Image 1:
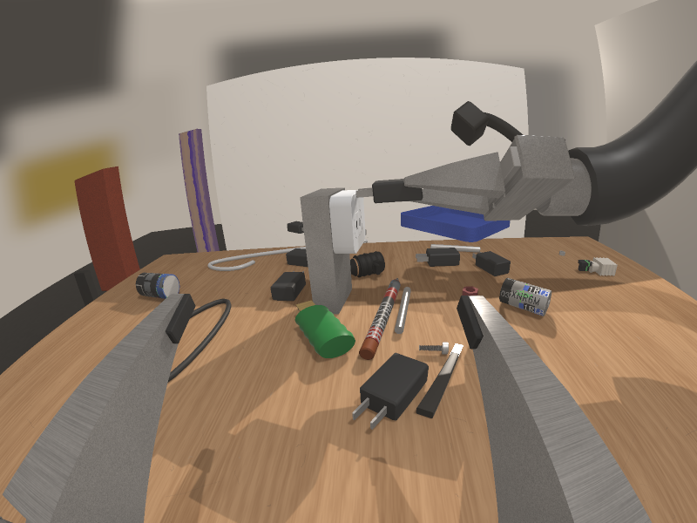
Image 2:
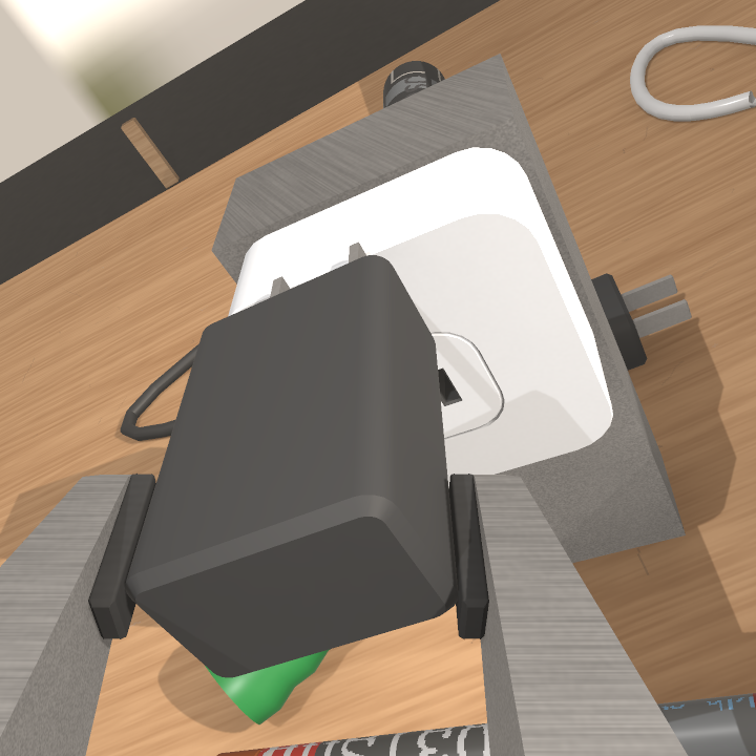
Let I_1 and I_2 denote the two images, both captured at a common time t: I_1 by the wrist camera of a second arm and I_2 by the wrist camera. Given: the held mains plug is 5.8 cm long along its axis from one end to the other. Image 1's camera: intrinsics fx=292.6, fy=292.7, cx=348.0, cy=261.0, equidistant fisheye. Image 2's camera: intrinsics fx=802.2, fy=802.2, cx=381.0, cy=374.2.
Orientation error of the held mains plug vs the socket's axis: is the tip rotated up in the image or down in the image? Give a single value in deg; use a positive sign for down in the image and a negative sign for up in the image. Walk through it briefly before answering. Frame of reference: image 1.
Tip at (357, 193)
50 mm back along its center line: (412, 189)
If it were straight, that would be at (412, 192)
The difference has a component of 3.5 px up in the image
At about 1.13 px/mm, that's 3.5 / 1.13 = 3.1 mm
Its rear end leans asin(3.1 / 50) = 4° that way, so its tip points down in the image
Answer: 4

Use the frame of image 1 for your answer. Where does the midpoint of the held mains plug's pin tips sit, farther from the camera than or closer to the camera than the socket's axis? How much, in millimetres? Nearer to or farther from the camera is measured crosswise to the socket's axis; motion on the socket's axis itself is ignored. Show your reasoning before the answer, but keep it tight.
Image 1: tip at (357, 193), socket at (358, 223)
Image 2: tip at (326, 276), socket at (409, 399)
Let g be the gap along the axis, d the offset away from image 1's camera, and s the offset downward in image 1
s ≈ -27.9 mm
In image 1 it looks -0.8 mm out along the axis: 0.98 g + 0.22 d + 0.01 s = -0.8
In image 2 it looks -12.5 mm across the axis (right is positive): 0.97 d + 0.26 s = -12.5
Solving: g = 0.7 mm, d = -5.4 mm
Answer: closer, 5.4 mm

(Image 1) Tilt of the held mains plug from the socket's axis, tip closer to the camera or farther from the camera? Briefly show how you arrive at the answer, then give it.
If it were straight, the held mains plug would be seen about 77° from end-on
It's seen about 80° from end-on
Its rear end leans 80 - 77 = 3° farther from the camera, so its tip points closer to the camera
Answer: closer

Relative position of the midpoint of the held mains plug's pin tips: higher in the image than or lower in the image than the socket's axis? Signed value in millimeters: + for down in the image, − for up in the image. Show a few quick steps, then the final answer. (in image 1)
Tip at (357, 193), socket at (358, 223)
Gap along the axis ≈ 0.7 mm
Pushed straight in, it lands at (356, 193)
Its miss has a component of 30.5 px up in the image
Scale that way ≈ 1.09 px/mm
Offset = 30.5 / 1.09 = 28.0 mm
Answer: -28.0

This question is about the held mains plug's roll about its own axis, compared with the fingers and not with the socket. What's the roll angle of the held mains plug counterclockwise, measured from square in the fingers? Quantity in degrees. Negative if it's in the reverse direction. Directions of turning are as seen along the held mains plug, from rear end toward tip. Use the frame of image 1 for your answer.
27
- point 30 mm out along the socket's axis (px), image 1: (390, 223)
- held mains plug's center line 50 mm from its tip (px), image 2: (298, 539)
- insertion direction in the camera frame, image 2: [0.03, -0.67, 0.74]
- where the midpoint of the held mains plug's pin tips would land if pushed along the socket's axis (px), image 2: (326, 273)

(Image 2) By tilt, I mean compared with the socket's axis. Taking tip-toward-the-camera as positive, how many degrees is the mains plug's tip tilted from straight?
-4 degrees

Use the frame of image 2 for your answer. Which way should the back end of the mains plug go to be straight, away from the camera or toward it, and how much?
Away from the camera, 4 degrees.

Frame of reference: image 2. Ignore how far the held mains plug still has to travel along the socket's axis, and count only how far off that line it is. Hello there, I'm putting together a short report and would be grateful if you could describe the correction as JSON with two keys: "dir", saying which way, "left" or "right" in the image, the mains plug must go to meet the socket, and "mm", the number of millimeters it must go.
{"dir": "right", "mm": 14.4}

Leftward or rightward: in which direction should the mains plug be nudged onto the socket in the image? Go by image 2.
Rightward

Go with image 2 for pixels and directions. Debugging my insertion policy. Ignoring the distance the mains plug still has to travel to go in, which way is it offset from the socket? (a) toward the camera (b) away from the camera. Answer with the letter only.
a

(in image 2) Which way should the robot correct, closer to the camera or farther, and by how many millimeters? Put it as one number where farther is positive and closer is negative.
+24.5 mm
